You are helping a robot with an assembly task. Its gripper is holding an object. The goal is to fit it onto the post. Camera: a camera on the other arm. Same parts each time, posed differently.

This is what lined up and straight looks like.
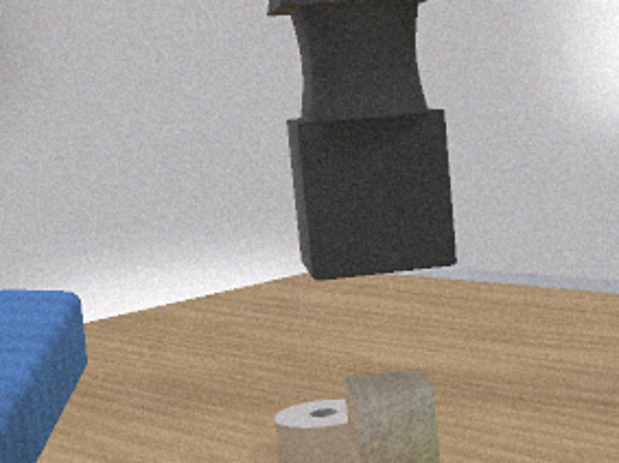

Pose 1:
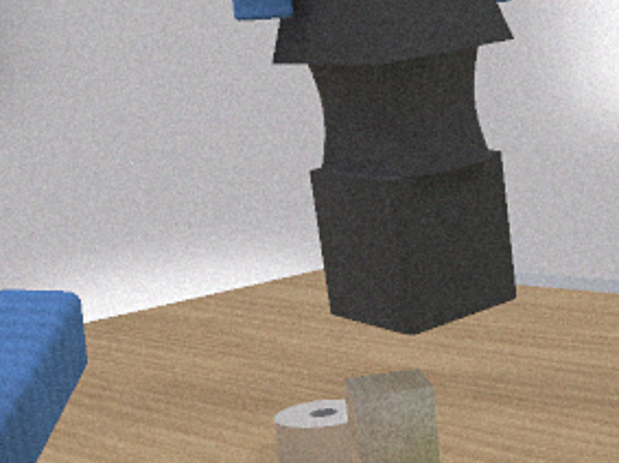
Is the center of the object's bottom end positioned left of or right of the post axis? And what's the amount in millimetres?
right, 7 mm
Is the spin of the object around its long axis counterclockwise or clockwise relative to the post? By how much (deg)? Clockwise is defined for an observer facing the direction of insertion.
counterclockwise, 27°
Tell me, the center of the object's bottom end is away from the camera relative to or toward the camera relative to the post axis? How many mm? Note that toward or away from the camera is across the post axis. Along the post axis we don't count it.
toward, 1 mm

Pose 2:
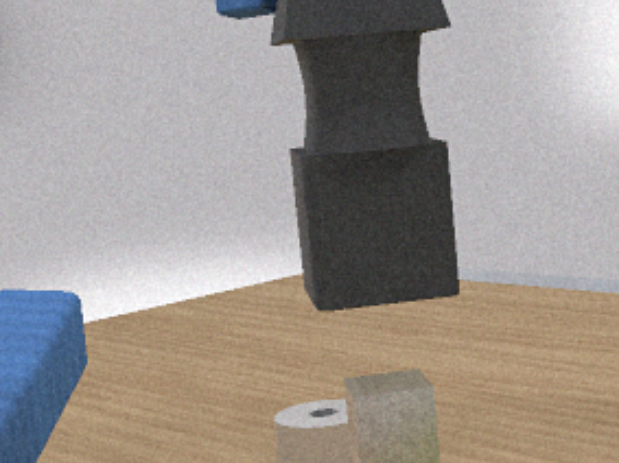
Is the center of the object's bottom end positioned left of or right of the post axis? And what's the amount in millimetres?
0 mm
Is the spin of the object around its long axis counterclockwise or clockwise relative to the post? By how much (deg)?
0°
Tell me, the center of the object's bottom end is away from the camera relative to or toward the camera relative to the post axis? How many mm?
0 mm

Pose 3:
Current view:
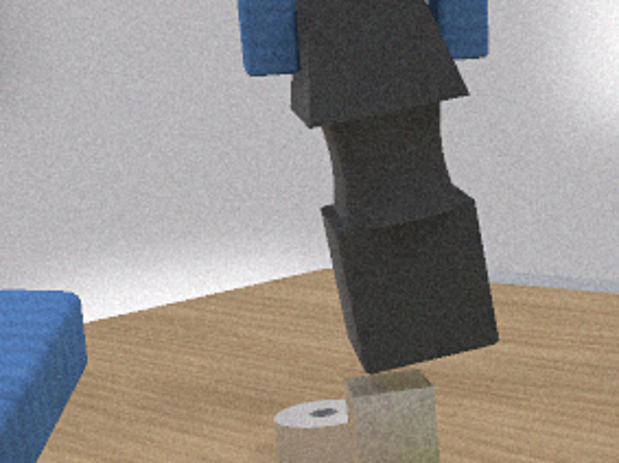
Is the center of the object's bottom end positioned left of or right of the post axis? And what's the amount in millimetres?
right, 6 mm
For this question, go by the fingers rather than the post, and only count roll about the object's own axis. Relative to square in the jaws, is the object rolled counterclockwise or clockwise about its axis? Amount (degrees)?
0°
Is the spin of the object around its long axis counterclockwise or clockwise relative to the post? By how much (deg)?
0°
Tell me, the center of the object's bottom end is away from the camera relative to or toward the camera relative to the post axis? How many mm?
away, 6 mm

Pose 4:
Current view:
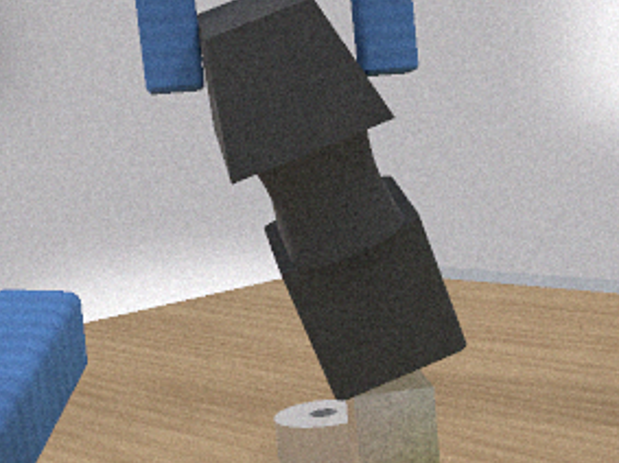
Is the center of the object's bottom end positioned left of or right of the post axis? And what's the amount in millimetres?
right, 1 mm
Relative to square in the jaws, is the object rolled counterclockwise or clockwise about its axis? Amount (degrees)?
counterclockwise, 2°
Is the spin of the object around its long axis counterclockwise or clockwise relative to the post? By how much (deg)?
0°
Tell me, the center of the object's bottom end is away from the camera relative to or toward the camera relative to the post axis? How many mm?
away, 1 mm

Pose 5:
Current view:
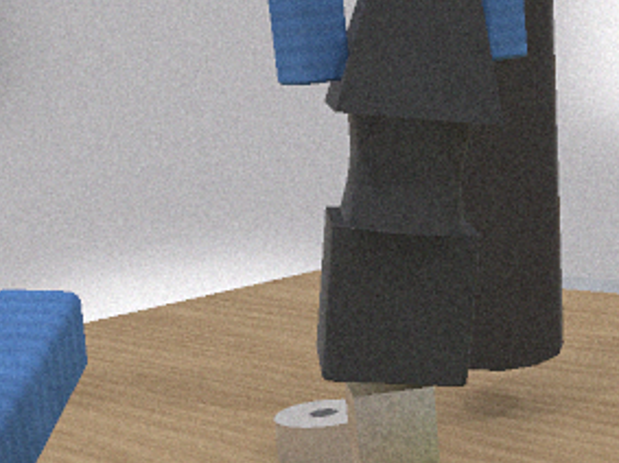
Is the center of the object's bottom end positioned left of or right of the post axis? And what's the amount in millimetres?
0 mm
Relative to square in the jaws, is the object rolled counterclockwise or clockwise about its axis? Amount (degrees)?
clockwise, 29°
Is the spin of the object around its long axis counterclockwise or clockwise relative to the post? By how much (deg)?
clockwise, 3°
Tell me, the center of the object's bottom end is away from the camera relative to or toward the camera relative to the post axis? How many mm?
toward, 3 mm

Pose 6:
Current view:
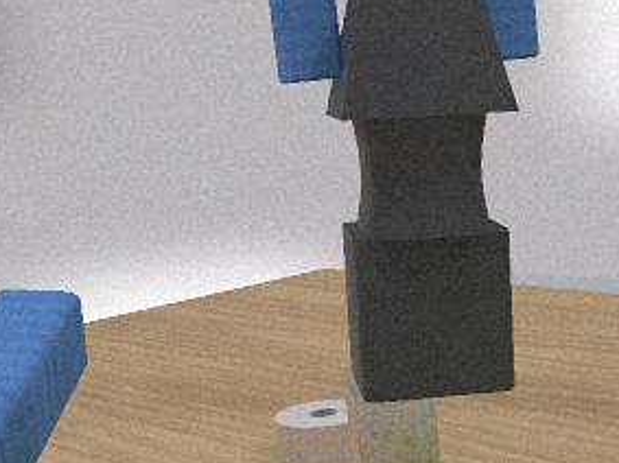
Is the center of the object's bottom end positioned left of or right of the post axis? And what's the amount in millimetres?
right, 6 mm
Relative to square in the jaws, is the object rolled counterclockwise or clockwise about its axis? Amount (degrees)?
clockwise, 8°
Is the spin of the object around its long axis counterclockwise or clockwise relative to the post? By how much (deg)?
clockwise, 2°
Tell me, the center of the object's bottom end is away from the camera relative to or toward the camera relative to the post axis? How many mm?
toward, 12 mm

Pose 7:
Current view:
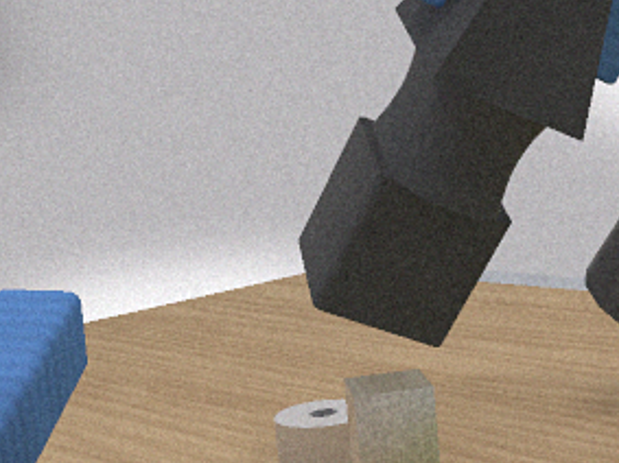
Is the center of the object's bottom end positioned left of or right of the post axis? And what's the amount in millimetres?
left, 2 mm
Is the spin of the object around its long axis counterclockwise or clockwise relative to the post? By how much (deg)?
counterclockwise, 5°
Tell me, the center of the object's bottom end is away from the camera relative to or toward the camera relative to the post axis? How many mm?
toward, 1 mm
